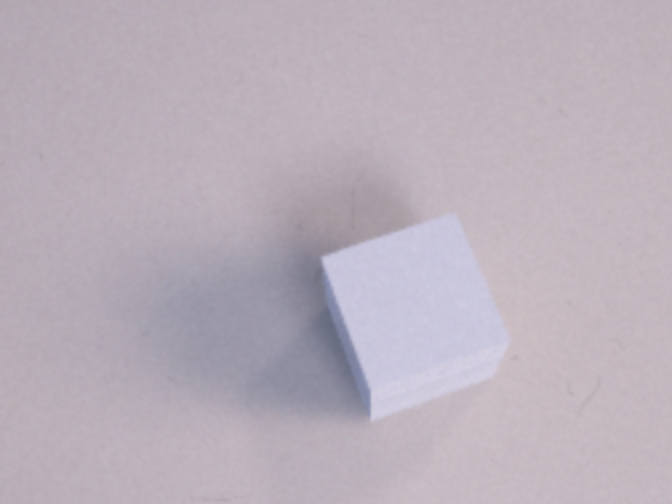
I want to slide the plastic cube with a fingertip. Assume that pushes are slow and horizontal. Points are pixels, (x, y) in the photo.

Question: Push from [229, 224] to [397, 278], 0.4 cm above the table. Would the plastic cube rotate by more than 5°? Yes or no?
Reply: Yes
